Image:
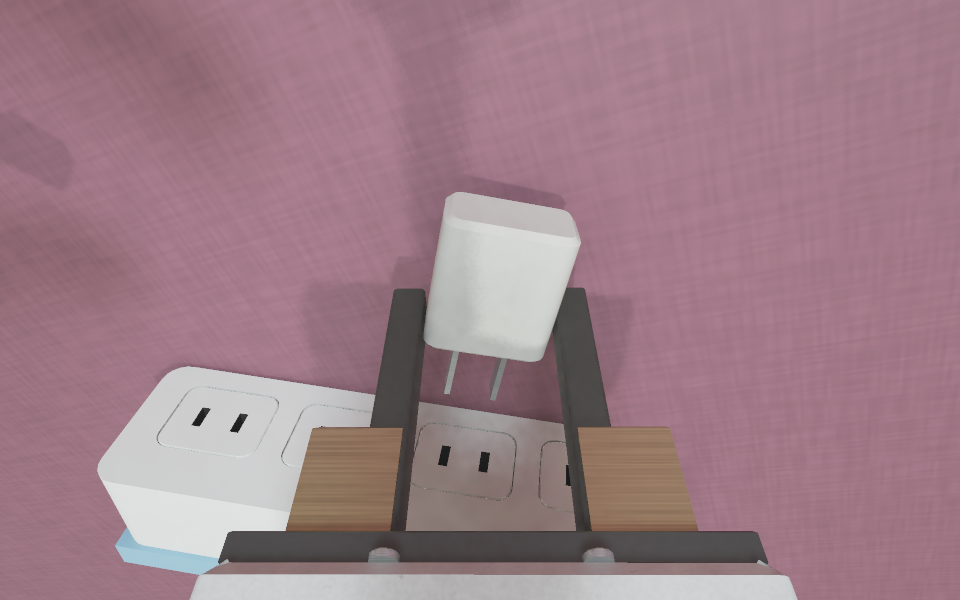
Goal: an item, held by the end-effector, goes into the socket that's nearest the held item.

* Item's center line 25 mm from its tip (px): [487, 319]
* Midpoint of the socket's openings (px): [464, 458]
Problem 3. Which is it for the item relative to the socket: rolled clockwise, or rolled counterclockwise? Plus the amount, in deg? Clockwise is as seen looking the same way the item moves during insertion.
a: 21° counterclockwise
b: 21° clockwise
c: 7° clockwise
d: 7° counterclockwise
d
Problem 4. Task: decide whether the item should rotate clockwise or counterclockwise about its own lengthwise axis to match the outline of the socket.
Clockwise
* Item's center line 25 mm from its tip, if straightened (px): [476, 322]
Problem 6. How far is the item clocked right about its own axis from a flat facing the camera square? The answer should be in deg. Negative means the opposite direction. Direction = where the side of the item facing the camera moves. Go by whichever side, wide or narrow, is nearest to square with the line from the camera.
+9
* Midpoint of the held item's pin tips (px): [469, 390]
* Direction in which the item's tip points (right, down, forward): [-0.19, 0.80, 0.57]
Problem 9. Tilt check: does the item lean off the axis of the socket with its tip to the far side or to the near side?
Near side
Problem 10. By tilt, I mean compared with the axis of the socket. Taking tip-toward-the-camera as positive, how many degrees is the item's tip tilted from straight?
4 degrees
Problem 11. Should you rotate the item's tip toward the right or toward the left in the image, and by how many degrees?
Toward the right, 6°
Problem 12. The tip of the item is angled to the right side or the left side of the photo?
It is angled to the left side.
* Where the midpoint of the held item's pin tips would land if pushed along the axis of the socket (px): [462, 463]
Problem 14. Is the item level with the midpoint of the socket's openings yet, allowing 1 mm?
No
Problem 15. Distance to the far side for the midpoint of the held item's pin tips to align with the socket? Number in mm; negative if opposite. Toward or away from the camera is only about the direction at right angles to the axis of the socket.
+1.8
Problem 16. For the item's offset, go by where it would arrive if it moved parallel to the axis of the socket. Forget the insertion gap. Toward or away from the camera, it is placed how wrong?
Too much toward the camera
